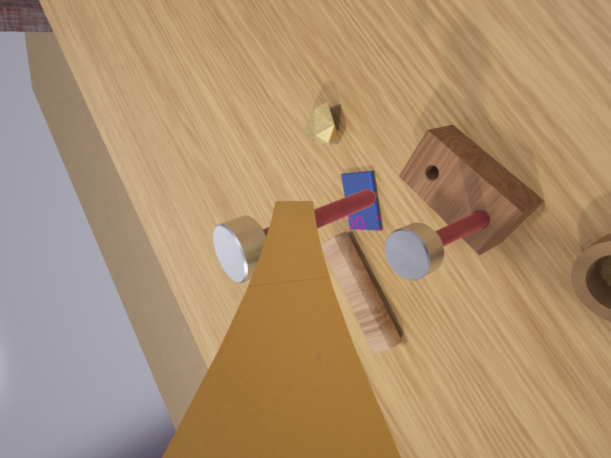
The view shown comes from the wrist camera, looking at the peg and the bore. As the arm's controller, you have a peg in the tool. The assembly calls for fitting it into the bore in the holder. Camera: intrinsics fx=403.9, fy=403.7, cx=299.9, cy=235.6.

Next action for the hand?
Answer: Swing the peg's back end 3.1° up in the image, pivoting on its tip. Shift the peg 0.001 m up in the image and 0.003 m away from the camera. Then guide it straight in.
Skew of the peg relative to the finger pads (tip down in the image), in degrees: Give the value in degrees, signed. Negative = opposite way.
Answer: -3.5
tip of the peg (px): [375, 194]
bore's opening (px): [431, 172]
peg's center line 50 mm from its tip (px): [256, 242]
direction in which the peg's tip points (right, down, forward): [0.77, -0.33, 0.54]
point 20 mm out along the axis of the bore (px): [400, 182]
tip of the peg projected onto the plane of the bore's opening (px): [438, 174]
